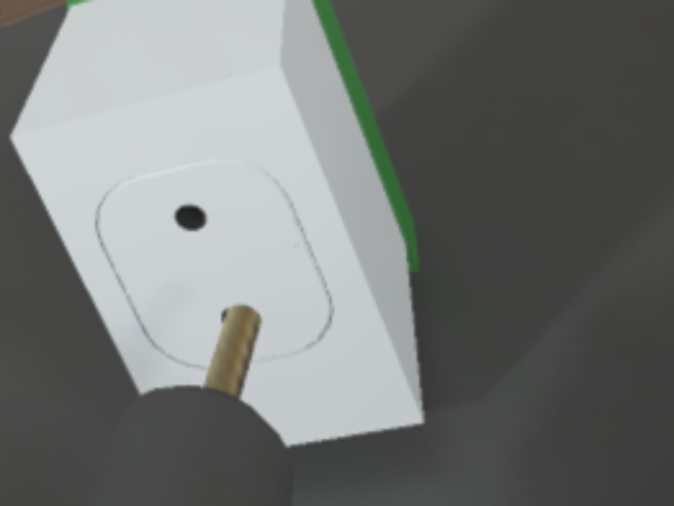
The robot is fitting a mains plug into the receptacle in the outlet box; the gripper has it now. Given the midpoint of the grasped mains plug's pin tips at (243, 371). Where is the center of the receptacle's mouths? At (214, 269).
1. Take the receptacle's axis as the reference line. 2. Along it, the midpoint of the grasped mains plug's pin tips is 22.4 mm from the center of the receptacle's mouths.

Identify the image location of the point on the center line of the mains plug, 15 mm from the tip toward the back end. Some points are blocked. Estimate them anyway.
(213, 476)

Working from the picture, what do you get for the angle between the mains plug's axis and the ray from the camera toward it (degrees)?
50°

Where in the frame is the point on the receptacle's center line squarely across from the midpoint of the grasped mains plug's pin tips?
(197, 391)

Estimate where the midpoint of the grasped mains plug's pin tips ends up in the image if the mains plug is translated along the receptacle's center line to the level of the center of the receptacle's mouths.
(254, 250)

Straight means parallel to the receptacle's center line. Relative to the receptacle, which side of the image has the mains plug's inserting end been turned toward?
Right

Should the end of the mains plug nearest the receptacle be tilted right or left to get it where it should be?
left

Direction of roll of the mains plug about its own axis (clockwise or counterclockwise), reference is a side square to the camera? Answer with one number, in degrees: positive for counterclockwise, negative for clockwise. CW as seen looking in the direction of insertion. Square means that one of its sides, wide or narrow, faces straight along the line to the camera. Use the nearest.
10

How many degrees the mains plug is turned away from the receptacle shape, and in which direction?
22° clockwise

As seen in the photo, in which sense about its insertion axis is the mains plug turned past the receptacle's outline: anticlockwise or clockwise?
clockwise

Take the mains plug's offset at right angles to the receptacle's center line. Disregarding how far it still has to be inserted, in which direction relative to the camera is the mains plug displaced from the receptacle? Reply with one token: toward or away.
toward

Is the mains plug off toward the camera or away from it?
toward

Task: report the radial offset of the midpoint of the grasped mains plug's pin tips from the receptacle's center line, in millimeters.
7.1 mm
